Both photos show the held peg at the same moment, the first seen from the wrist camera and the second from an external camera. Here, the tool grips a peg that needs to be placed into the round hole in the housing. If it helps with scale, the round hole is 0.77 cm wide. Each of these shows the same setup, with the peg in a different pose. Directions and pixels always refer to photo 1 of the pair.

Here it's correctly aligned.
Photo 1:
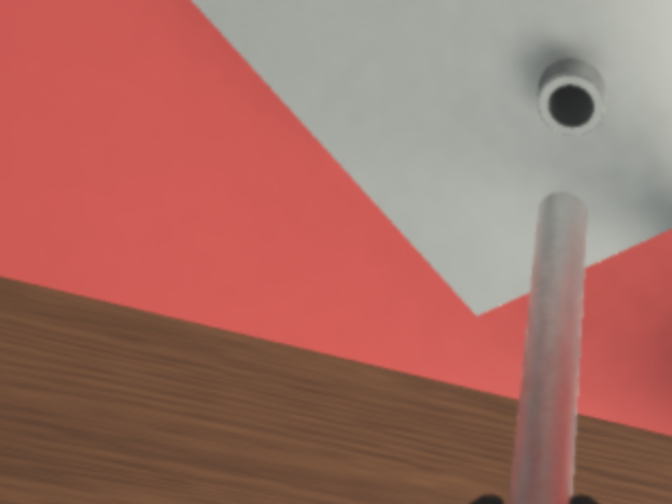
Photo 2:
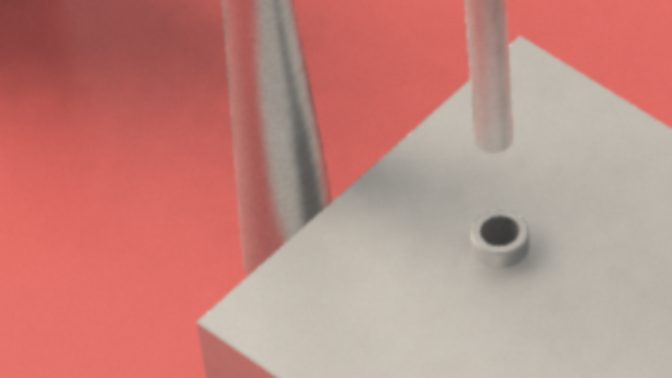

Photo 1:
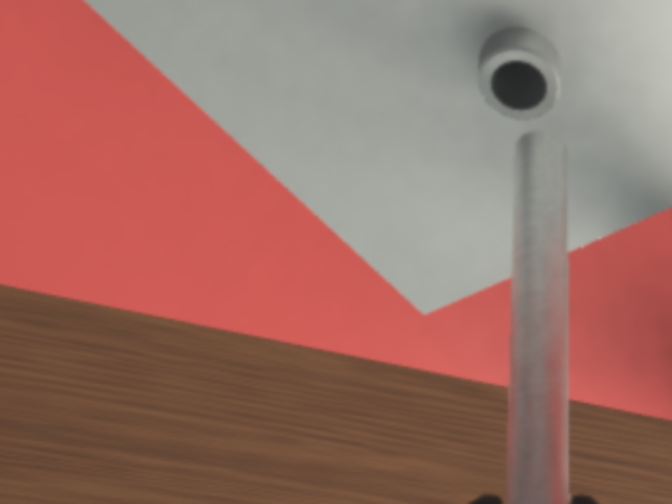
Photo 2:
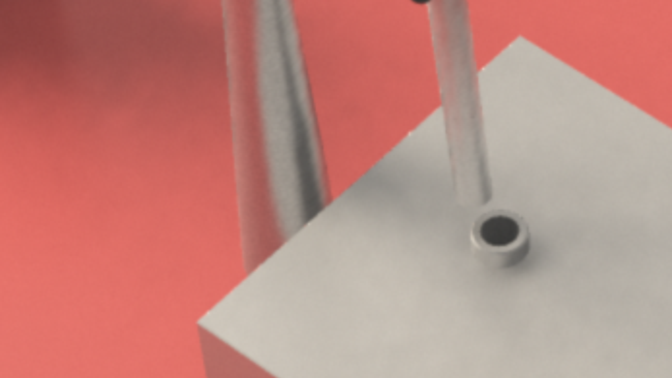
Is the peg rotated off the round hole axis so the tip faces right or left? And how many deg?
1.9° left
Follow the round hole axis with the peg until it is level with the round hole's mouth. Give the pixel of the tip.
(542, 126)
